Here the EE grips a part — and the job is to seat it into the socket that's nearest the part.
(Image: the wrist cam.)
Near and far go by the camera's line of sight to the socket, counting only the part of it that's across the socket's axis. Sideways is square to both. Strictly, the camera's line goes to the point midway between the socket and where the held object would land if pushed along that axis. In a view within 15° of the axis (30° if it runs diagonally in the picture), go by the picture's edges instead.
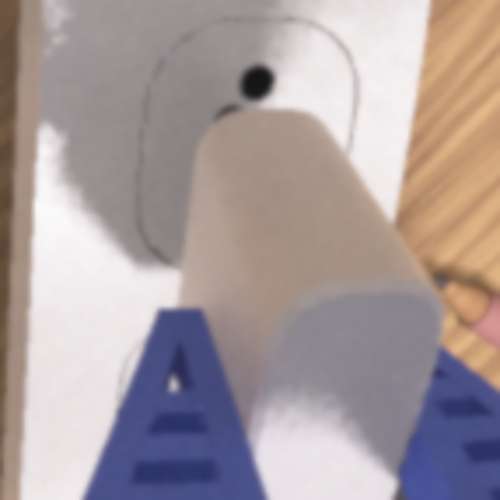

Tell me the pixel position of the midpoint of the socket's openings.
[249, 152]
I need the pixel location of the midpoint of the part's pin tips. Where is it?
[221, 186]
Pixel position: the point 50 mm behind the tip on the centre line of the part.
[327, 449]
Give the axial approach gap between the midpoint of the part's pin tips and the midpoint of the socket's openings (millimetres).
2 mm
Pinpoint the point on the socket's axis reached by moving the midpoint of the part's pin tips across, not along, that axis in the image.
[254, 159]
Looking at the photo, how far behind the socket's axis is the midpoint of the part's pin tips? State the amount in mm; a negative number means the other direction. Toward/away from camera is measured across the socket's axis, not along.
0
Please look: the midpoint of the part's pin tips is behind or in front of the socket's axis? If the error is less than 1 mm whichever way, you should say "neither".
neither
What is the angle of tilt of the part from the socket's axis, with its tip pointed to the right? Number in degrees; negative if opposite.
6
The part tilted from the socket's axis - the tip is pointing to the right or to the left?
Right
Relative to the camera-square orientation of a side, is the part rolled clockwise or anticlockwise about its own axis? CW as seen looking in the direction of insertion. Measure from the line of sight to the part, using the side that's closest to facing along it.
Clockwise
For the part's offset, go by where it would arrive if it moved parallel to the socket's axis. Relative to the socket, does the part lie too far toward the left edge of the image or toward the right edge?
It lies too far toward the left edge.
